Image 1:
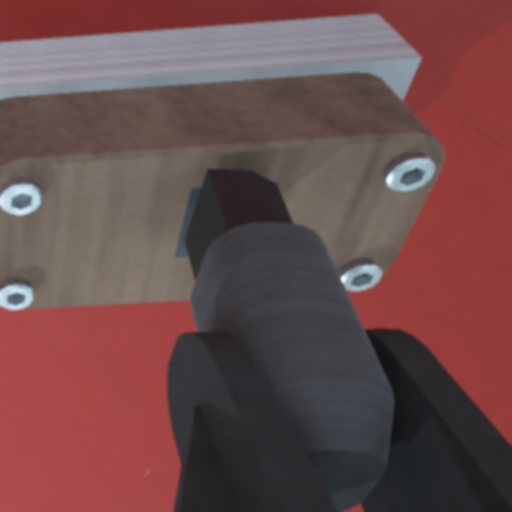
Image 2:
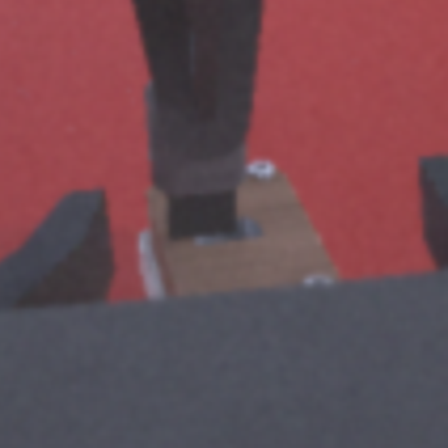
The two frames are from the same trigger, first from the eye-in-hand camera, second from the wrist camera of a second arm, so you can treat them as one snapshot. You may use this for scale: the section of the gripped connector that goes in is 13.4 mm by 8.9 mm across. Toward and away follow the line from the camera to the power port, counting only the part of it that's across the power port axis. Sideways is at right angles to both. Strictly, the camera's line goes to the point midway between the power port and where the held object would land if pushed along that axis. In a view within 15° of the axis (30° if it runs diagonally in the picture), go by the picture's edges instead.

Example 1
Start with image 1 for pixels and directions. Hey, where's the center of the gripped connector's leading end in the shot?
(230, 206)
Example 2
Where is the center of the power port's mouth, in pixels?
(216, 222)
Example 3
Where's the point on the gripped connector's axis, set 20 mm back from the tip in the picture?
(273, 330)
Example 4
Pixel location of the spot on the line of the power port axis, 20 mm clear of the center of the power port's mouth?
(275, 342)
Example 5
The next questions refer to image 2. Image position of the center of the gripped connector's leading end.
(201, 224)
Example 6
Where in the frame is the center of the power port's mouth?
(227, 230)
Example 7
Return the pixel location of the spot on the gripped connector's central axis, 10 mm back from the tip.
(199, 184)
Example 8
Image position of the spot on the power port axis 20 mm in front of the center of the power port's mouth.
(221, 142)
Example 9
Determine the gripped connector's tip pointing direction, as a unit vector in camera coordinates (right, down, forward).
[0.04, 0.83, 0.55]
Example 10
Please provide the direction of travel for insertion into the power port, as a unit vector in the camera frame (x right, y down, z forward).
[0.06, 0.89, 0.45]
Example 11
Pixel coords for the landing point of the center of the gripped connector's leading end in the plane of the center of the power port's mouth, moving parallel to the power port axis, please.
(201, 234)
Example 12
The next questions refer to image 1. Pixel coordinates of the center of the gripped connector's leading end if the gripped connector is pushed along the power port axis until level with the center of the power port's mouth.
(224, 195)
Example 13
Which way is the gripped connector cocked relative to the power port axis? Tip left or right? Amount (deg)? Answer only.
Right, 6 degrees
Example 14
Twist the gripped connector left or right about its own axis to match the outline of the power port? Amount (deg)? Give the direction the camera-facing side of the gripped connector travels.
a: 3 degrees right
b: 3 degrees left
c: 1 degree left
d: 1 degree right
b
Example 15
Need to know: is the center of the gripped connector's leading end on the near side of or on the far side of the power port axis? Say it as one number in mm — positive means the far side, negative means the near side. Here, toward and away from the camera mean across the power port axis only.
-4.6
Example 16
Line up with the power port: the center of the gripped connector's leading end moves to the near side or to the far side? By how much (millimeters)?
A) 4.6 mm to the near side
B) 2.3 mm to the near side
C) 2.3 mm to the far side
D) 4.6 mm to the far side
D
